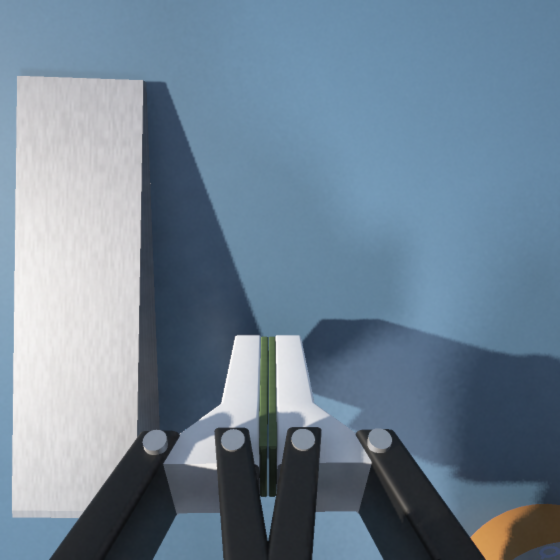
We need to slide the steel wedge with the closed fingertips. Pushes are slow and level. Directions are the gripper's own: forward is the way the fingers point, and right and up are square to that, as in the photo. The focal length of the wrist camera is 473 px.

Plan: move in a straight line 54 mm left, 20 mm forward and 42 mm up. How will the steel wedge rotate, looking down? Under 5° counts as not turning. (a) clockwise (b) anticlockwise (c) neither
b
